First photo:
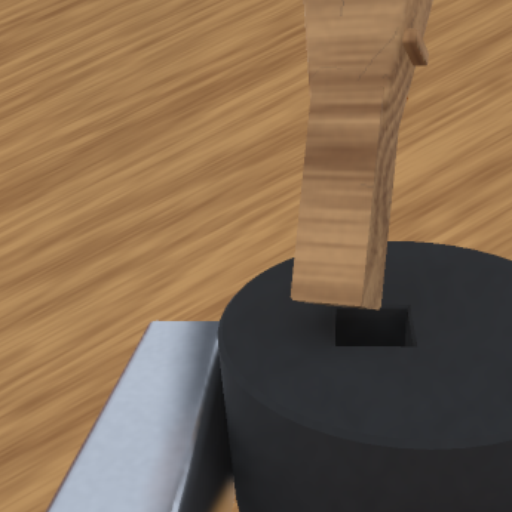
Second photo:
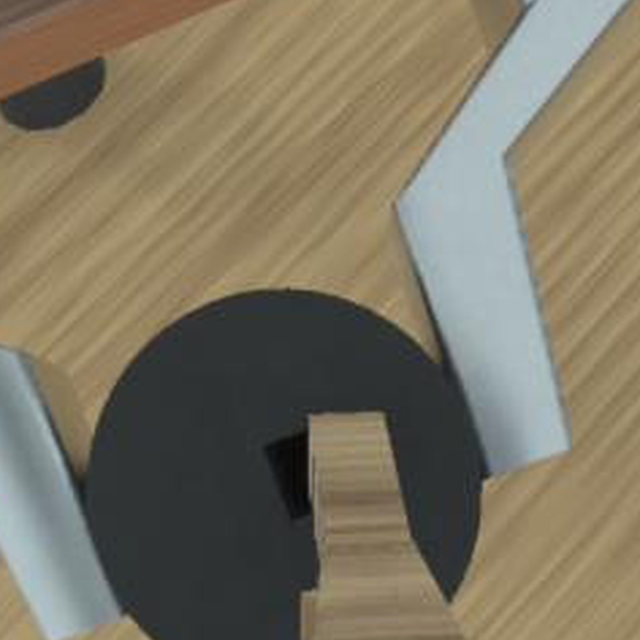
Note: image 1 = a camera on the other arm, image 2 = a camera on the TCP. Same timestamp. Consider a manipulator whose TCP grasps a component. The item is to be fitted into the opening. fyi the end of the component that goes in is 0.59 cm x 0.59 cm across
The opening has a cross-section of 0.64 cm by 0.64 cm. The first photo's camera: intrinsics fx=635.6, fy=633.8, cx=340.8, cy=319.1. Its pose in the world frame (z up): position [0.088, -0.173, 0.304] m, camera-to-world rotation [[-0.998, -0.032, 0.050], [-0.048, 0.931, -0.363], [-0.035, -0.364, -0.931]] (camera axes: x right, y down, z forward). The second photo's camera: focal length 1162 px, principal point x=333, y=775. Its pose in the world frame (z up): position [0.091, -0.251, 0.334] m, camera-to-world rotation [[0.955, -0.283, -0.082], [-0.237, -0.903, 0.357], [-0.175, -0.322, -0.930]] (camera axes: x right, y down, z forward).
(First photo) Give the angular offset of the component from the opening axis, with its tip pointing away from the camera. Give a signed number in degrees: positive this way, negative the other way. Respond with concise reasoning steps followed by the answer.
If it were straight, the component would be seen about 60° from end-on
It's seen about 91° from end-on
Its tail end leans 91 - 60 = 31° farther from the camera, so its tip points closer to the camera
=> -31
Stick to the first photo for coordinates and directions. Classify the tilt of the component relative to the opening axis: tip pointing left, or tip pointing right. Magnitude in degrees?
left, 5 degrees
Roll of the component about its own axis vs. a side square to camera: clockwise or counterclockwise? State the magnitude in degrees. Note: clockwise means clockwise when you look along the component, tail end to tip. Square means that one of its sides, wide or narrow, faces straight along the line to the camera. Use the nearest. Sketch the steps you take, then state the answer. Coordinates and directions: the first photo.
Across its tip, its midline runs from x=303, y=302 to x=371, y=308
Square to the camera, that would run from x=301, y=301 to x=372, y=308
So it's rolled about 19° clockwise
=> clockwise, 19 degrees
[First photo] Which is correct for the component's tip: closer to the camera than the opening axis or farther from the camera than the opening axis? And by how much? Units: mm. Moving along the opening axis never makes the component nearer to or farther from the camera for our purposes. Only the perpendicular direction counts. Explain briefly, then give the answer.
Tip at x=337, y=305, opening at x=372, y=324
Gap along the axis ≈ 2.5 mm
Pushed straight in, it lands at x=337, y=331
Its miss has a component of 7.7 px closer to the camera
Scale that way ≈ 6.13 px/mm
Offset = 7.7 / 6.13 = 1.3 mm
=> closer, 1.3 mm
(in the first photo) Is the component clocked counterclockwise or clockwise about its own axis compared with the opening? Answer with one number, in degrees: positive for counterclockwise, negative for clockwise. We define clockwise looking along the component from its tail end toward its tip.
-19
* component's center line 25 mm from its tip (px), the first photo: x=367, y=4
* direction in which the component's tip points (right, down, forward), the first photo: [-0.10, 0.99, 0.00]
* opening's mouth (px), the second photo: x=314, y=470
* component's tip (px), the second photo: x=344, y=444
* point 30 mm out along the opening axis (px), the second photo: x=309, y=496
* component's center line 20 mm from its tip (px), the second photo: x=373, y=606
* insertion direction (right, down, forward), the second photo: [-0.01, -0.30, 0.95]
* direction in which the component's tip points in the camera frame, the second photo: [-0.09, -0.75, 0.66]
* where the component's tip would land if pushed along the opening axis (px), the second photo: x=343, y=443
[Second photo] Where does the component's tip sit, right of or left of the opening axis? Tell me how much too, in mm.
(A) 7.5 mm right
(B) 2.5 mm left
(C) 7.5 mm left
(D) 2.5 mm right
D
